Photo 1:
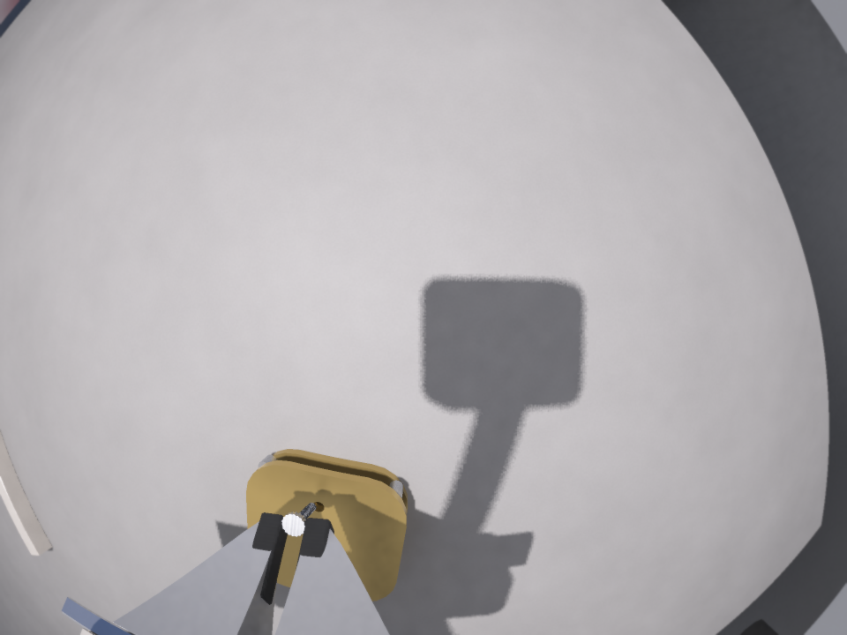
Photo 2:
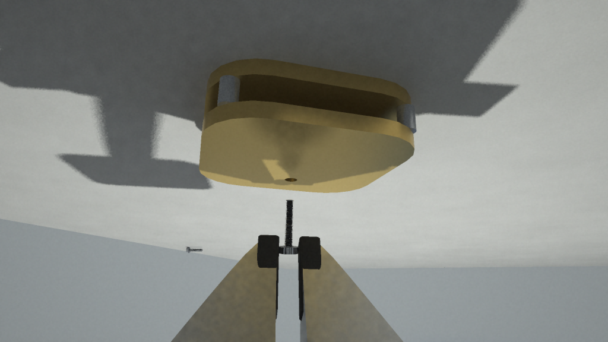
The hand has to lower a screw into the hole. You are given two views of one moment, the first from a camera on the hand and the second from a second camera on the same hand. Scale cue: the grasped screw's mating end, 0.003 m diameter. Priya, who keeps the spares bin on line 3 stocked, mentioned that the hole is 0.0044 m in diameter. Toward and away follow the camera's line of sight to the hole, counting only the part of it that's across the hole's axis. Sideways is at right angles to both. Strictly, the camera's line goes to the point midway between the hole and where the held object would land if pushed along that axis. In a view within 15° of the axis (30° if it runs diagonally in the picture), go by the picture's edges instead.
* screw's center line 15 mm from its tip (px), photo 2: (288, 242)
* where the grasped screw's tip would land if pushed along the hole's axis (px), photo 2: (290, 182)
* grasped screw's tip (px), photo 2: (289, 199)
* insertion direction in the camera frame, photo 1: [-0.01, -0.02, 1.00]
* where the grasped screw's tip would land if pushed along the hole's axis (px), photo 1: (316, 497)
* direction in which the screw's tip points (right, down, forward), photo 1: [0.00, 0.20, 0.98]

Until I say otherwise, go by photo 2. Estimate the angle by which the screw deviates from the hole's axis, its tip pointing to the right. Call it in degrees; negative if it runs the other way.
0
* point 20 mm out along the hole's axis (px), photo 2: (289, 236)

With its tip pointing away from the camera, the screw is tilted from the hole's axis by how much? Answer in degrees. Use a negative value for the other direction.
-13

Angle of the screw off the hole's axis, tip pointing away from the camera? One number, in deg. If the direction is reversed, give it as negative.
-13
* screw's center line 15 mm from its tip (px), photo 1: (297, 521)
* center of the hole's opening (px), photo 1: (318, 506)
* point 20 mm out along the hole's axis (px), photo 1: (302, 538)
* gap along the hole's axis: 6.3 mm
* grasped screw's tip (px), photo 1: (312, 506)
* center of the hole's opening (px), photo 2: (290, 179)

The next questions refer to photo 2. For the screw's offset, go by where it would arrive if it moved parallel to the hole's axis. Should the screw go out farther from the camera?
No

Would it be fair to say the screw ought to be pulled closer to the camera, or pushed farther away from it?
pulled

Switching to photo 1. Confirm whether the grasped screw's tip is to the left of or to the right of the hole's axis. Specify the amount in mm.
left, 1.9 mm

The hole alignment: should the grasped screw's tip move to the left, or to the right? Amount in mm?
right, 1.9 mm
